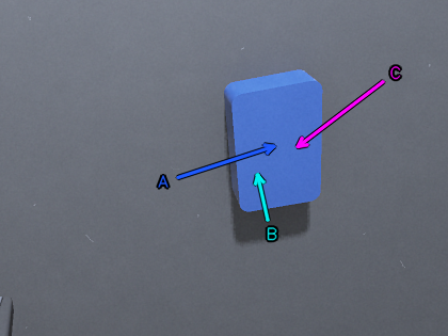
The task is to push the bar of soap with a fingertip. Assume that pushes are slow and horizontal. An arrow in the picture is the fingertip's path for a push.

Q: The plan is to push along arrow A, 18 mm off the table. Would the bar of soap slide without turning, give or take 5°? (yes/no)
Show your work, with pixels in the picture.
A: The push goes from (178, 177) to (273, 146).
In the picture, it goes mostly right.
The center of mass is at (273, 143).
The push's line passes through the center of mass.
Pushing right, through the center of mass, slides it with almost no turn.
Answer: yes
